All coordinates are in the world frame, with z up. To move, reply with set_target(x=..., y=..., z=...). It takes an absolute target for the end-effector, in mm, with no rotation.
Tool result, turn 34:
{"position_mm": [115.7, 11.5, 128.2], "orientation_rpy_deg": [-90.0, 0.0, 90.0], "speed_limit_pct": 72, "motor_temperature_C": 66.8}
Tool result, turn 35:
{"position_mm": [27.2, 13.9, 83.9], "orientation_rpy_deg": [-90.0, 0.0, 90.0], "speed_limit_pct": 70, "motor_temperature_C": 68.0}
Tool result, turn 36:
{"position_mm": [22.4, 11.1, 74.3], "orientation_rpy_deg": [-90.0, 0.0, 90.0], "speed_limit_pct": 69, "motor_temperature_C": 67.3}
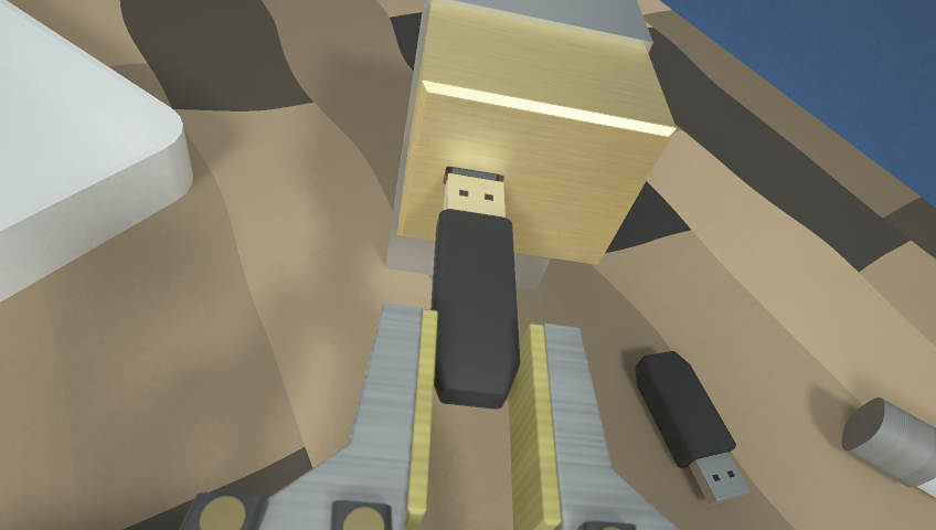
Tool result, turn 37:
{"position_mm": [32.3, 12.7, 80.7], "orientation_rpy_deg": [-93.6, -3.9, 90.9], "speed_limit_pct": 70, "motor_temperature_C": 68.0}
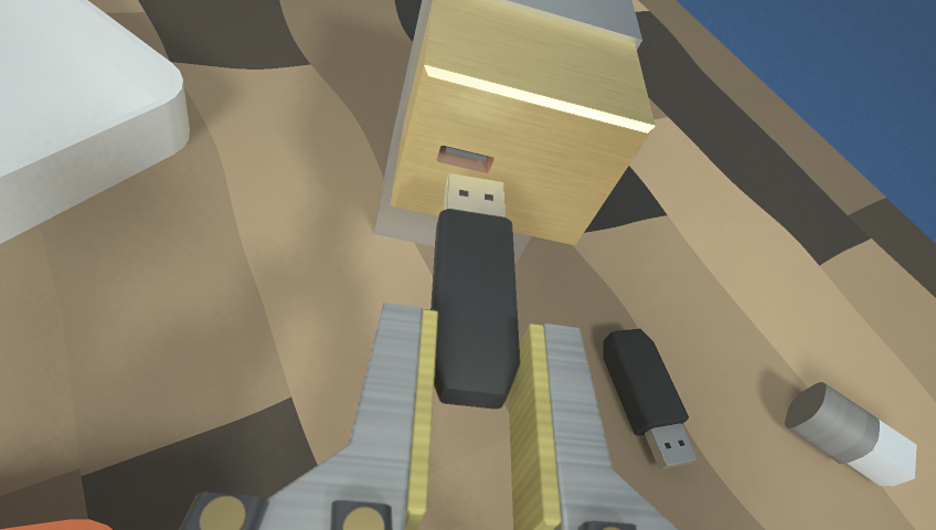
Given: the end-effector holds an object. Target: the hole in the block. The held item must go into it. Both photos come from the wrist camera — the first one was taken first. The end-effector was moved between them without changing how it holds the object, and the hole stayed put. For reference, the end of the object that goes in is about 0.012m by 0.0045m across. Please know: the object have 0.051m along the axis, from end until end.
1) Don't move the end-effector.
set_target(x=32.3, y=12.7, z=80.7)
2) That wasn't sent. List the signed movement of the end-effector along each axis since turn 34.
[-83.4, 1.2, -47.5]
